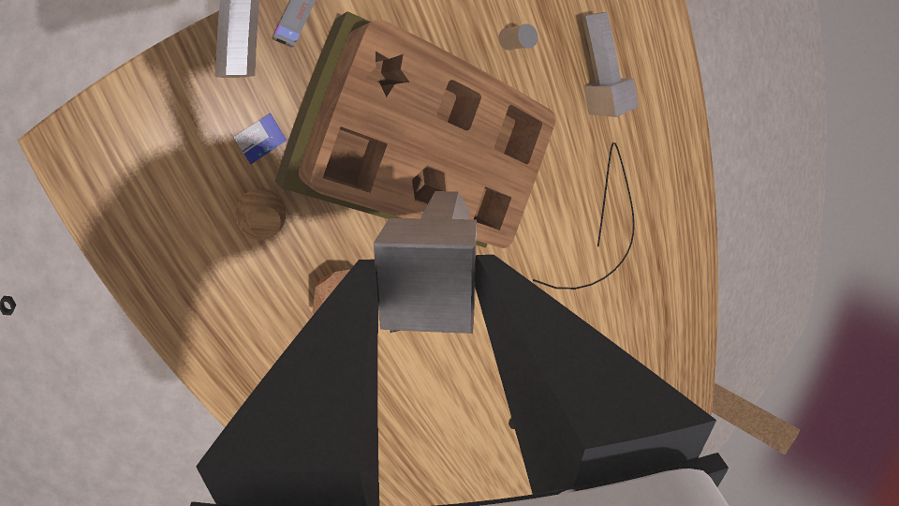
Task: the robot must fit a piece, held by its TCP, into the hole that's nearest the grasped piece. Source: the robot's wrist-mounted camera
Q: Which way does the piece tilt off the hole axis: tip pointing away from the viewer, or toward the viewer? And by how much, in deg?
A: Away, 30°
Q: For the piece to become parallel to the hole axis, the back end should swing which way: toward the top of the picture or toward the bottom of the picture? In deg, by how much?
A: Up, 17°
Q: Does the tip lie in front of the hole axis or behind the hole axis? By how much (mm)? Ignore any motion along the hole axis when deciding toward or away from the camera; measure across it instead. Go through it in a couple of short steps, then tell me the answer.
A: Tip at (446, 210), hole at (430, 186)
Gap along the axis ≈ 39.1 mm
Pushed straight in, it lands at (418, 198)
Its miss has a component of 6.7 px toward the viewer
Scale that way ≈ 1.3 px/mm
Offset = 6.7 / 1.3 = 5.2 mm
So: In front, 5.2 mm
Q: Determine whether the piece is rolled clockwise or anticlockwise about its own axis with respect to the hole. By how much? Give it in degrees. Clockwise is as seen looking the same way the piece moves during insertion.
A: Anticlockwise, 24°
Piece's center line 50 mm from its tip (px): (438, 240)
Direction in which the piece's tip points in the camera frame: [0.08, -0.38, 0.92]
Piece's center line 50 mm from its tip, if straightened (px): (495, 231)
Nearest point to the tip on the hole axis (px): (460, 196)
